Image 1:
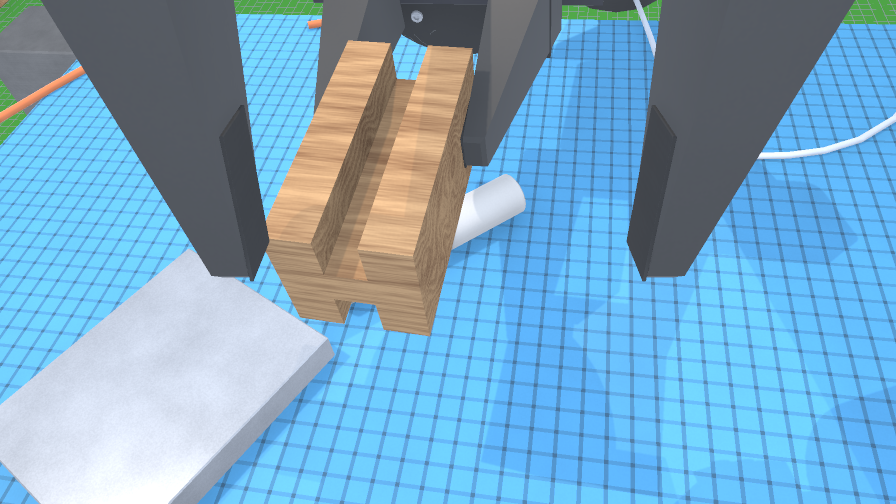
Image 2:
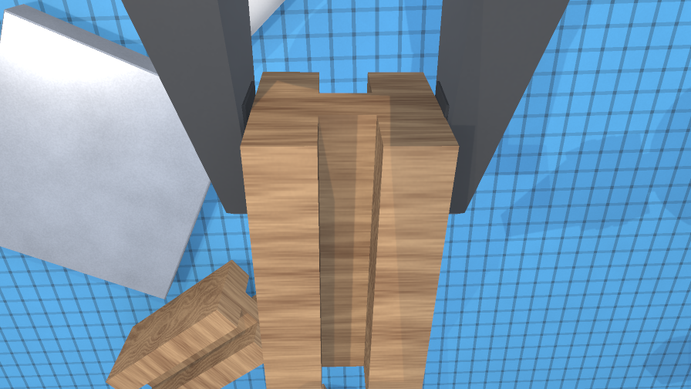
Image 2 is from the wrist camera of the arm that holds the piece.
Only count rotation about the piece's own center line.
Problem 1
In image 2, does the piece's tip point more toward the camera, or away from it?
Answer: Away
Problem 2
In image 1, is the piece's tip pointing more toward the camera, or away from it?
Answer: Toward
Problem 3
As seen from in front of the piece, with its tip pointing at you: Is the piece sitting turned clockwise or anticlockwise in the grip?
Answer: Clockwise
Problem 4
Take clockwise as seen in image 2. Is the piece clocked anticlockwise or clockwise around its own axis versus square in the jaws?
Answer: Anticlockwise
